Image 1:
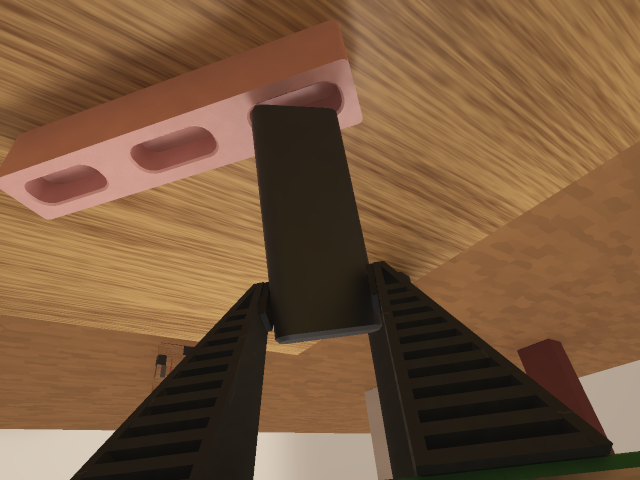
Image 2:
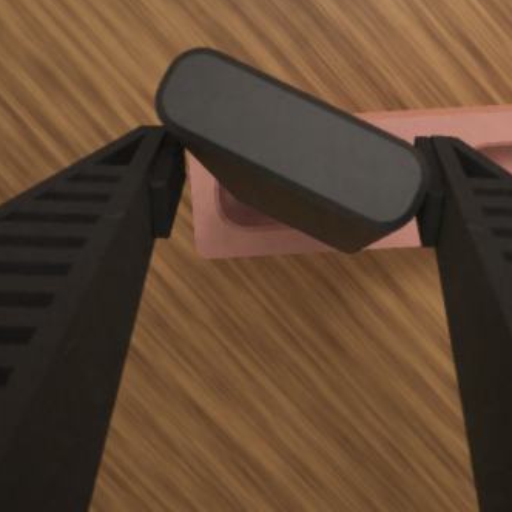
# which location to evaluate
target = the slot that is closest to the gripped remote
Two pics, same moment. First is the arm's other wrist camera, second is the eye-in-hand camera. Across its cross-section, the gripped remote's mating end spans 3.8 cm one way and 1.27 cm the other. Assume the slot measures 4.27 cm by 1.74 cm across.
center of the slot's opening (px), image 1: (295, 110)
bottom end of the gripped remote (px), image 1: (294, 114)
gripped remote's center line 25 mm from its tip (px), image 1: (302, 162)
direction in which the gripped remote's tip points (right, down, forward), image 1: [-0.15, -0.92, 0.36]
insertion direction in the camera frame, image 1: [-0.10, -0.81, 0.58]
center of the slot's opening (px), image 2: (300, 191)
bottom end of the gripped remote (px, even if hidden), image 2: (301, 204)
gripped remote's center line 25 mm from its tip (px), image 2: (299, 193)
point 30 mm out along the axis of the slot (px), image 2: (299, 212)
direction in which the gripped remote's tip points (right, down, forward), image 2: [-0.01, 0.16, 0.99]
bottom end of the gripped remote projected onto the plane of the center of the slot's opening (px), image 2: (301, 200)
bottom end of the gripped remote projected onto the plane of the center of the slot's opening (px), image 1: (293, 106)
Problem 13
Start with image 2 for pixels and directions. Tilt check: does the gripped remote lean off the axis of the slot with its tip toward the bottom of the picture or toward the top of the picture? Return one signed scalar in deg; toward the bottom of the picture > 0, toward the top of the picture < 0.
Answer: +14.8
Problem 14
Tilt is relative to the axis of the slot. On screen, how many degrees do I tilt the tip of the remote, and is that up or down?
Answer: 14.8°, up
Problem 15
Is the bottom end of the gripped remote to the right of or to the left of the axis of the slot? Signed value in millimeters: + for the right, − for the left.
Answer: 0
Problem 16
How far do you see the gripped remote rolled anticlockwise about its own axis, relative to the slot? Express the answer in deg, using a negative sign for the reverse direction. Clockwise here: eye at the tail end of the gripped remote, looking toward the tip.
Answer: -29.5
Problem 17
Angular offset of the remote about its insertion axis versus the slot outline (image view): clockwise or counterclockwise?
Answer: clockwise
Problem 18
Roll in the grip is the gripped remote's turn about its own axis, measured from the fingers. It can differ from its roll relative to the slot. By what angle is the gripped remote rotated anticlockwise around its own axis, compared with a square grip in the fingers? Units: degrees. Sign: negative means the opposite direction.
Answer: -24.3
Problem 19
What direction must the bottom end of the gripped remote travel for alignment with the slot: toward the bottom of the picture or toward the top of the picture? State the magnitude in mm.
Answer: up, 2 mm
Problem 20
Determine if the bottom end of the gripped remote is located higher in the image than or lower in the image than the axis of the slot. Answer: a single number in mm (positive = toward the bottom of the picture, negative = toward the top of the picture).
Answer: +2
